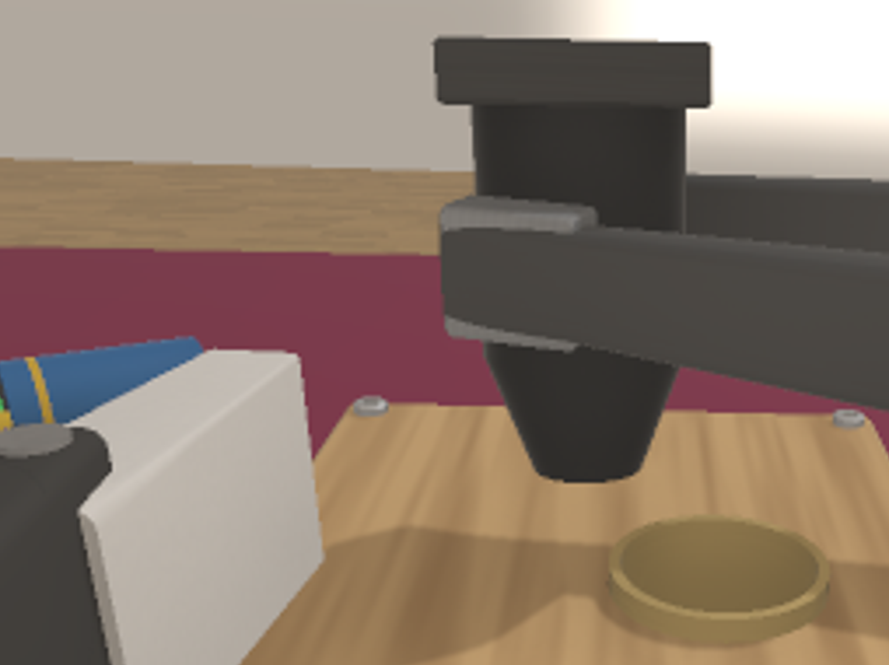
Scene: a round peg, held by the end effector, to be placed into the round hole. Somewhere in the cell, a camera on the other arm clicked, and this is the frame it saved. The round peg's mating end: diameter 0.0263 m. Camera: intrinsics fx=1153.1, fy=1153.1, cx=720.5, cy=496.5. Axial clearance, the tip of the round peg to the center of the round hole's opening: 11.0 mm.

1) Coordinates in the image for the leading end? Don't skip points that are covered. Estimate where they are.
[588, 466]

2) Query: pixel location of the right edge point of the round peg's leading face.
[641, 466]

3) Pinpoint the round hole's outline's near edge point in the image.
[723, 613]

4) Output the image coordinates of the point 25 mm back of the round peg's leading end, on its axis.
[583, 281]

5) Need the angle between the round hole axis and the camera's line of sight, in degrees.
62

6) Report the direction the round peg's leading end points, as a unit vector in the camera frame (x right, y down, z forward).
[-0.01, 0.95, 0.32]

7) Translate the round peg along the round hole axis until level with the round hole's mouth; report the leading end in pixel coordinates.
[588, 538]

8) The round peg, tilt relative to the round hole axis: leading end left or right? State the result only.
right

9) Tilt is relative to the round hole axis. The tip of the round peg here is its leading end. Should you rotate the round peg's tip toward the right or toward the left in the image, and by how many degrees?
Toward the left, 2°

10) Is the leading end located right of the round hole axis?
no

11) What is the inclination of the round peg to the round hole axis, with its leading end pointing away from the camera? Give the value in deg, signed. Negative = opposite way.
-6

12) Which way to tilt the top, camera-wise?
Toward the camera.

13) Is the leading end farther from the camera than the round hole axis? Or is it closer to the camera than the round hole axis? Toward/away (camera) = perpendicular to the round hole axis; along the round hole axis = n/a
farther

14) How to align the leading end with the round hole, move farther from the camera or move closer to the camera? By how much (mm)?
6.1 mm closer
